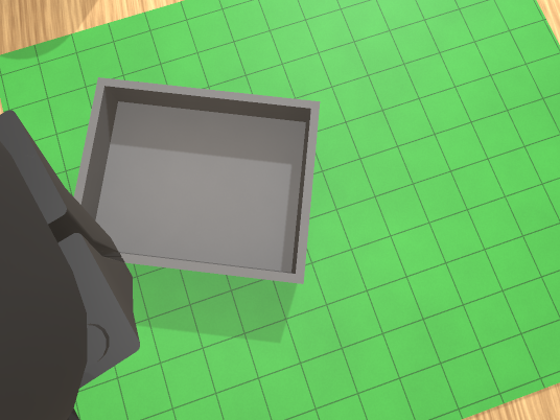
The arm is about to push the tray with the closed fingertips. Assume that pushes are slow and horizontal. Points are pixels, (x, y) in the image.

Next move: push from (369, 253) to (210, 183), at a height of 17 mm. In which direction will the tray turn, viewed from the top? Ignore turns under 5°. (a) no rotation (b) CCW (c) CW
a
